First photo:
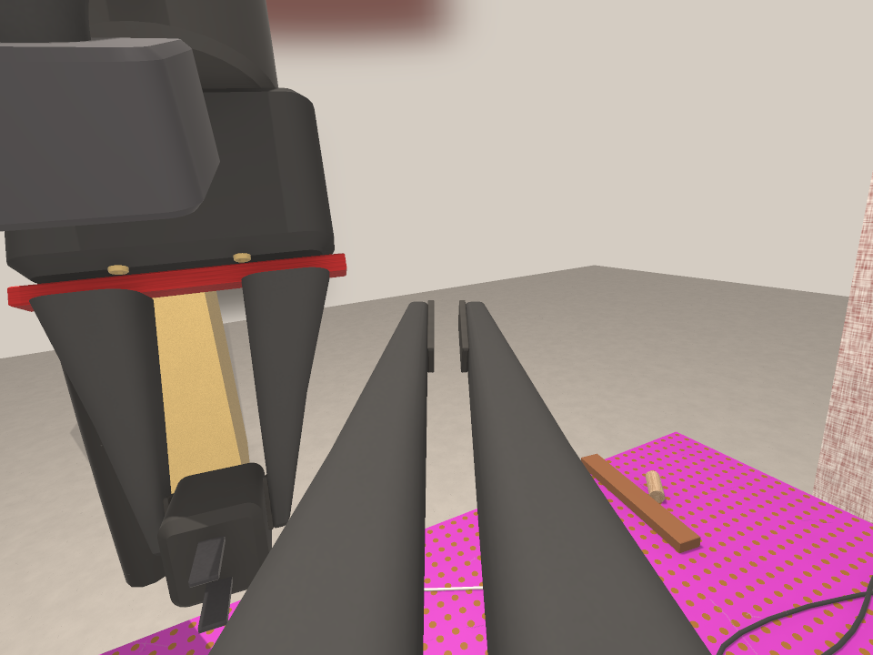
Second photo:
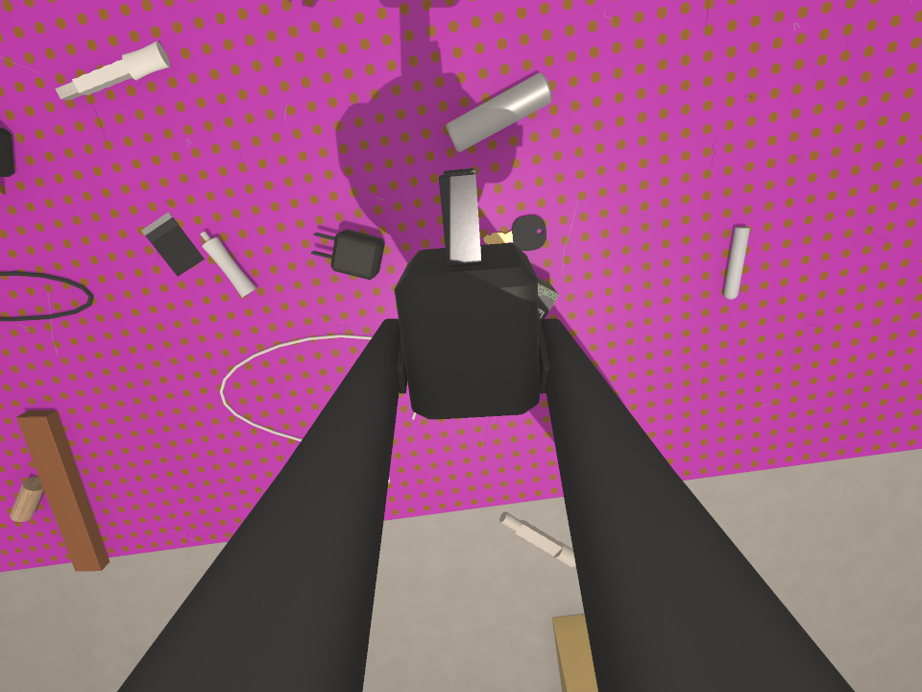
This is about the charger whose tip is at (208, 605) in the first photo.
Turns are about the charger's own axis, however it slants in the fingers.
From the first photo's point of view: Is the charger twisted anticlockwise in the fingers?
no

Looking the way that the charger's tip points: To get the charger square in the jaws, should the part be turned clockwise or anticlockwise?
clockwise

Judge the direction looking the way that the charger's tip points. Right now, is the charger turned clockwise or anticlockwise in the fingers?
anticlockwise

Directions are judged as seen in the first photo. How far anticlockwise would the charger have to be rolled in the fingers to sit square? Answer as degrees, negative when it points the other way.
2
